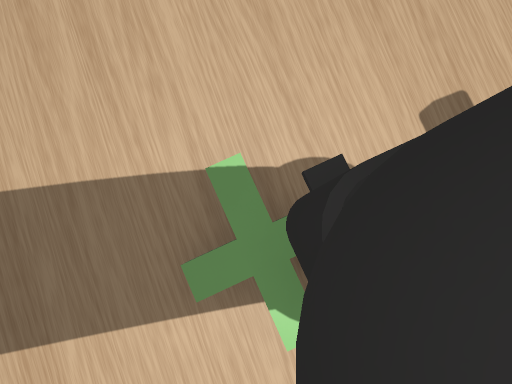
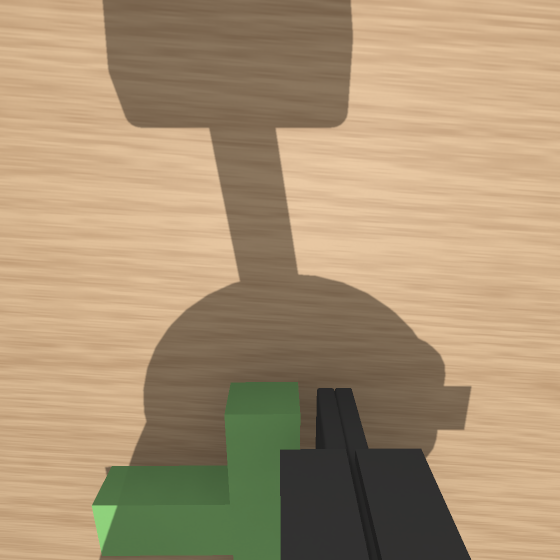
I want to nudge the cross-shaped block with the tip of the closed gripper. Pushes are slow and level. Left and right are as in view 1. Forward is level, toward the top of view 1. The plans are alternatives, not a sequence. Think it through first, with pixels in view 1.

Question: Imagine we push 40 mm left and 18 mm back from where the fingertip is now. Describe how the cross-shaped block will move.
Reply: Center of mass: [262, 247]
Path: [331, 257] to [260, 290]
Looking along the push, its line passes 21 mm left of the center of mass.
Pushing on the left turns it clockwise.
Answer: It slides, and turns clockwise by about 25° (seen from above).

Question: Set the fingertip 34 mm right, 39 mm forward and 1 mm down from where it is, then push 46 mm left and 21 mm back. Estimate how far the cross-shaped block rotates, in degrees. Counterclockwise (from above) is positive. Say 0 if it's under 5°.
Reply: Center of mass: [262, 247]
Path: [388, 189] to [309, 225]
The line of the push goes through the center of mass.
That leaves almost no lever to turn it.
Answer: 0

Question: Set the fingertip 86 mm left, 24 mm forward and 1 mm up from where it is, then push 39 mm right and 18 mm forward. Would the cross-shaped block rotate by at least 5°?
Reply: Center of mass: [262, 247]
Path: [179, 213] to [247, 182]
Looking along the push, its line passes 37 mm left of the center of mass.
Pushing on the left turns it clockwise.
Answer: Yes.

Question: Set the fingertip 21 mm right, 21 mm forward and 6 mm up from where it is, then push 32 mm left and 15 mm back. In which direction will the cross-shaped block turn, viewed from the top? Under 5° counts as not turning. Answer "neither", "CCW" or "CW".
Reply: Center of mass: [262, 247]
Path: [371, 219] to [313, 246]
Looking along the push, its line passes 11 mm left of the center of mass.
Pushing on the left turns it clockwise.
Answer: CW
